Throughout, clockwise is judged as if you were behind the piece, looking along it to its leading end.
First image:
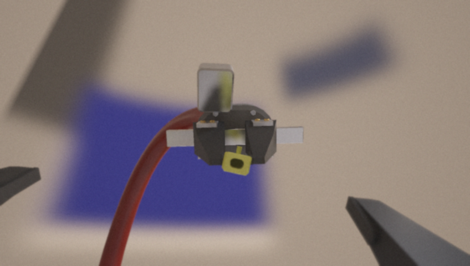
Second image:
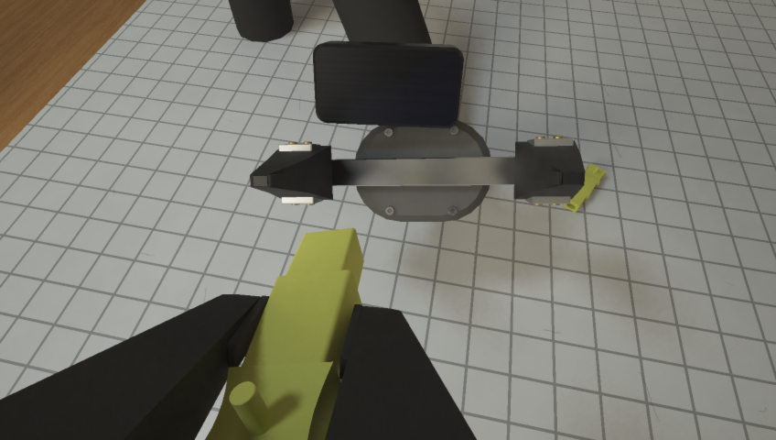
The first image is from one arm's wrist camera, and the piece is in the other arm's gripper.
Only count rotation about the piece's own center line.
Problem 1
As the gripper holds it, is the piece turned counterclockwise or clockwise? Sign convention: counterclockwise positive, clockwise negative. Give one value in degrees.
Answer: 13.6
